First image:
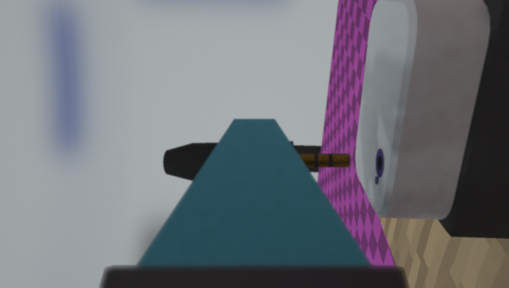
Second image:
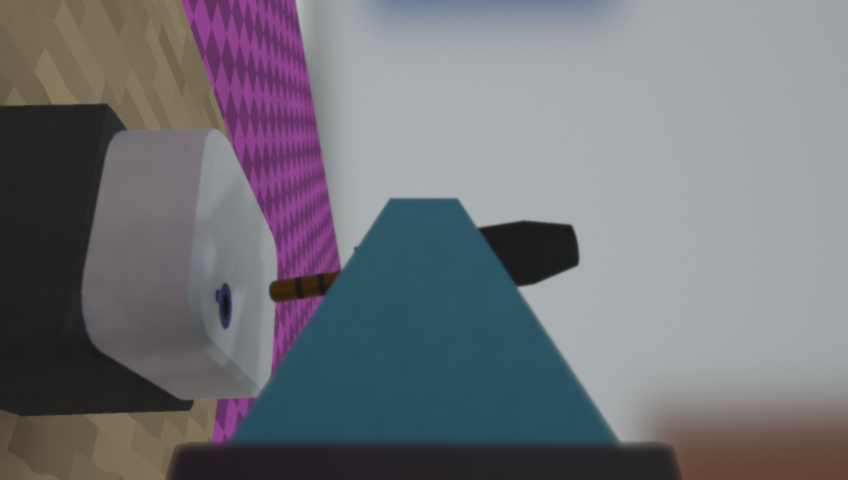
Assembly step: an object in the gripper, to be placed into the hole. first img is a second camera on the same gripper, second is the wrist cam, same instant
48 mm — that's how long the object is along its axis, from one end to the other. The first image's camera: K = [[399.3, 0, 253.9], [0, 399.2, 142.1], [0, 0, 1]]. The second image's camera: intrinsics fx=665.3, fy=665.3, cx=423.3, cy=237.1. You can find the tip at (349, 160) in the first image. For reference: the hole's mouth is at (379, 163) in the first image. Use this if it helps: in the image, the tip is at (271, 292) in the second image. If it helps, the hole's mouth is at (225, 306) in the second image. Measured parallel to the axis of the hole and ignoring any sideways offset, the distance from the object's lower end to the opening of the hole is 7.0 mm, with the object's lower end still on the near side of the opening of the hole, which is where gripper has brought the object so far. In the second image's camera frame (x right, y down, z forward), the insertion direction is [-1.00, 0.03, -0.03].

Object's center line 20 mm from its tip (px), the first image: (269, 161)
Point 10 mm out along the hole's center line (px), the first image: (338, 161)
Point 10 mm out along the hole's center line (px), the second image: (290, 304)
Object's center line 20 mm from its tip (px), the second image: (398, 272)
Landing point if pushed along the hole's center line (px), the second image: (226, 293)
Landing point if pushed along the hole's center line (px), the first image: (377, 161)
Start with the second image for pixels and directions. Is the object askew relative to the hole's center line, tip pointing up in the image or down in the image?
Down
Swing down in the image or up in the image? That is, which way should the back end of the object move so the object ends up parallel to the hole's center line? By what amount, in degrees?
7 deg down
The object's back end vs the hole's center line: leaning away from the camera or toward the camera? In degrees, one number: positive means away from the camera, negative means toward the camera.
-3
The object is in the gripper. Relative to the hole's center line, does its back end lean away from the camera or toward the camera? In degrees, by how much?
3 deg toward
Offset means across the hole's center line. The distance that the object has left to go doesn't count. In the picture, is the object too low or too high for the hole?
It's too high in the picture.
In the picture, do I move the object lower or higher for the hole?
Move it lower in the picture.
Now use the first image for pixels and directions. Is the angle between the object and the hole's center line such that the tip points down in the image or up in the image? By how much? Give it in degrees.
2 deg up
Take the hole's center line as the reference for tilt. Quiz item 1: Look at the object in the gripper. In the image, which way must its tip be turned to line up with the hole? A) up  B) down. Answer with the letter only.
B
